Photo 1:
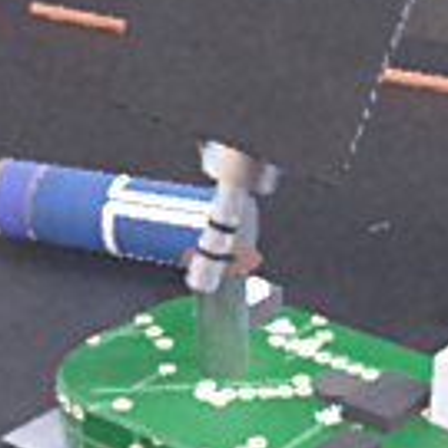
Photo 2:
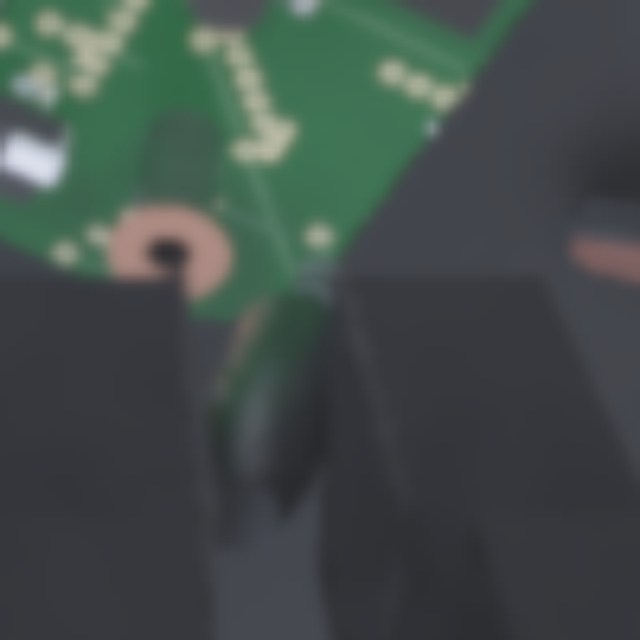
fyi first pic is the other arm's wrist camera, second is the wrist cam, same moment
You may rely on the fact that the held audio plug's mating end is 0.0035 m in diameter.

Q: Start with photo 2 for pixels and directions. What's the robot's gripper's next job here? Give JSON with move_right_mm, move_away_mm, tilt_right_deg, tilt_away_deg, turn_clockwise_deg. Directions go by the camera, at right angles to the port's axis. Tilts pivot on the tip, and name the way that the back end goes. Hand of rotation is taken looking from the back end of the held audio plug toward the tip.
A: {"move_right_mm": -12.3, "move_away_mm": 1.0, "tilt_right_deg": 8, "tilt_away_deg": 17, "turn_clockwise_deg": 0}
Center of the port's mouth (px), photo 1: [221, 258]
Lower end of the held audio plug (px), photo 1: [199, 287]
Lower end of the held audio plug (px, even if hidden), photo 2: [321, 273]
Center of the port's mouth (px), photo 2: [168, 253]
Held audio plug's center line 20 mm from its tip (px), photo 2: [282, 381]
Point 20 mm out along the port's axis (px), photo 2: [145, 428]
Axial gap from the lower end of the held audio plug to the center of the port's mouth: 1.9 mm
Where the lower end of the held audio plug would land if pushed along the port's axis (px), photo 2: [322, 258]
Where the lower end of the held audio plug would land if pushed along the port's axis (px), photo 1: [200, 302]
